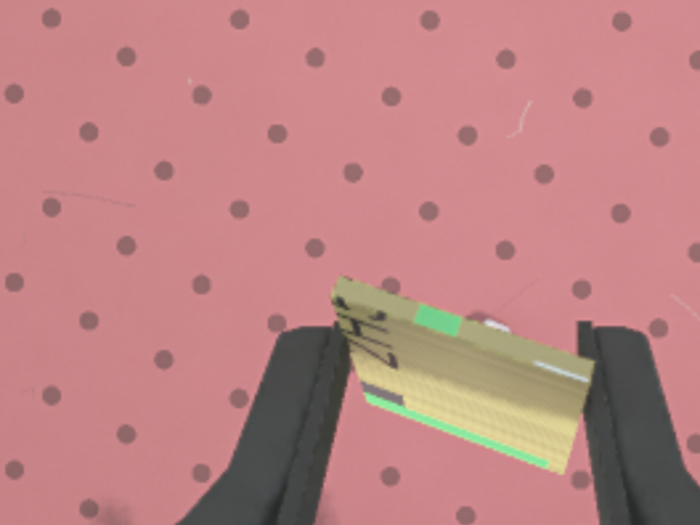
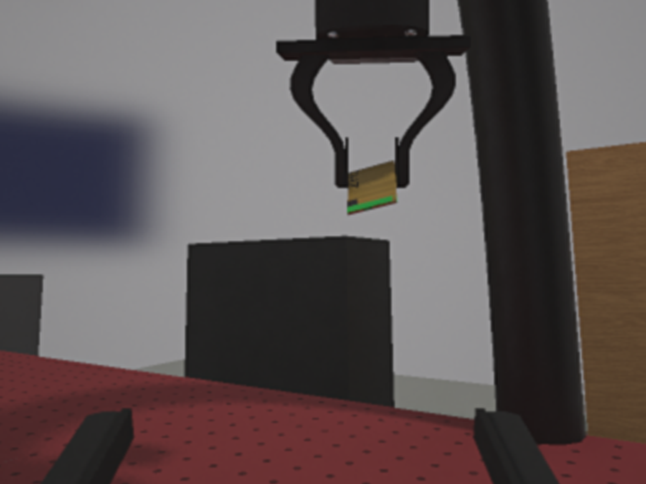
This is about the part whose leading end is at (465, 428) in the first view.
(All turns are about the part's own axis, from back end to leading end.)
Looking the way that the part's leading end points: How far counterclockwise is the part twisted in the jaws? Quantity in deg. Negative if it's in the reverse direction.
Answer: -18
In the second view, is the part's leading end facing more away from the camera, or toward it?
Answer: Toward
